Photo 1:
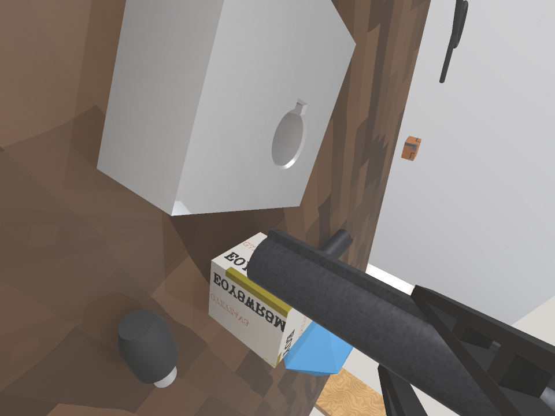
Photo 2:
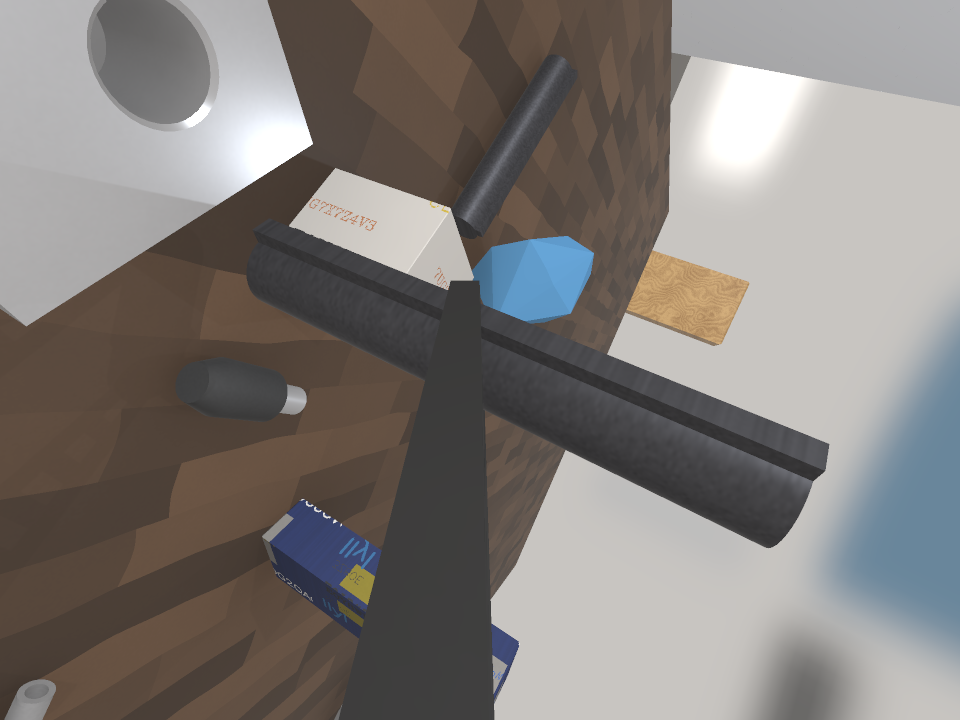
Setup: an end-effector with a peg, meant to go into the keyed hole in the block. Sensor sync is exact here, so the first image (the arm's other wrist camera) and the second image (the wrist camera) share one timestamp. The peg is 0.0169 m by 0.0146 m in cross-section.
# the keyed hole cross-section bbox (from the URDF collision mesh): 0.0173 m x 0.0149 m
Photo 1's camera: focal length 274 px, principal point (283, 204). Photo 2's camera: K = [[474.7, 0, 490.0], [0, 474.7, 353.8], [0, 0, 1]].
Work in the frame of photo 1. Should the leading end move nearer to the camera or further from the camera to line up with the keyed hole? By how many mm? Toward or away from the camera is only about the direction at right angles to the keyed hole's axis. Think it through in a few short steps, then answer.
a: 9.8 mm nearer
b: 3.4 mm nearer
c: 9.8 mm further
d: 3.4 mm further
Photo 1: leading end at (263, 258), keyed hole at (290, 140)
Photo 2: leading end at (280, 267), keyed hole at (160, 63)
Let g be the gap along the axis, d the offset away from photo 1's camera, and s the offset downward in photo 1
s ≈ 33.5 mm
In photo 1 it looks 2.8 mm out along the axis: 0.86 g + 0.49 d - 0.13 s = 2.8
In photo 2 it looks 19.0 mm out along the axis: 0.52 g + 0.8 d + 0.29 s = 19.0
Solving: g = 2.7 mm, d = 9.8 mm
Answer: a

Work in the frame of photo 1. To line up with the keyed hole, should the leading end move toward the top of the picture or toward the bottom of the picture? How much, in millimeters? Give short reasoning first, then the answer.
Leading end at (263, 258), keyed hole at (290, 140)
Gap along the axis ≈ 2.7 mm
Pushed straight in, it lands at (256, 254)
Its miss has a component of 117.1 px toward the bottom of the picture
Scale that way ≈ 3.49 px/mm
Offset = 117.1 / 3.49 = 33.6 mm
Answer: 33.6 mm up

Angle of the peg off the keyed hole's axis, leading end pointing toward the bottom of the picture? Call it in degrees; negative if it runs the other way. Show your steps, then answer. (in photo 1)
Leading end at (263, 258)
50 mm back along its center line: (444, 363)
If it were straight, that would be at (443, 366)
The difference has a component of 3.2 px toward the top of the picture
At about 4.67 px/mm, that's 3.2 / 4.67 = 0.7 mm
Its back end leans asin(0.7 / 50) = 1° that way, so its leading end points toward the bottom of the picture
Answer: 1

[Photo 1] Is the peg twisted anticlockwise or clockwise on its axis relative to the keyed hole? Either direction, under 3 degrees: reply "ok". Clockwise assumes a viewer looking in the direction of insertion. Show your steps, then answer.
Across its leading end, its midline runs from (254, 283) to (271, 232)
Matched to the keyed hole, that would run from (255, 283) to (271, 232)
So it's rolled about 1° clockwise
Answer: ok
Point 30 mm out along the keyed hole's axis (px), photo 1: (401, 177)
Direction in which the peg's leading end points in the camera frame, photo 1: [-0.81, -0.36, 0.46]
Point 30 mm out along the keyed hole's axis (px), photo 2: (333, 115)
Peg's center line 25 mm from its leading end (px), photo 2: (385, 314)
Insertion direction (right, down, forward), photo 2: [-0.86, -0.39, 0.32]
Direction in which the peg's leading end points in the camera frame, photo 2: [-0.86, -0.38, 0.33]
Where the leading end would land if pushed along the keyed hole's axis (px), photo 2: (270, 262)

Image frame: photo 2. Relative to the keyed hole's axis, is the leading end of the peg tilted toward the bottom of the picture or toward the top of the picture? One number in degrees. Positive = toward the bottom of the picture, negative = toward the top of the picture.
1

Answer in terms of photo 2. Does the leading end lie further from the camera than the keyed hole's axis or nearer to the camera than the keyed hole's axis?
Further

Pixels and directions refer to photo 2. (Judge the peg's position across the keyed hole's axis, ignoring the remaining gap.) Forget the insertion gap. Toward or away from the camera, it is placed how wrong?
Too far away from the camera
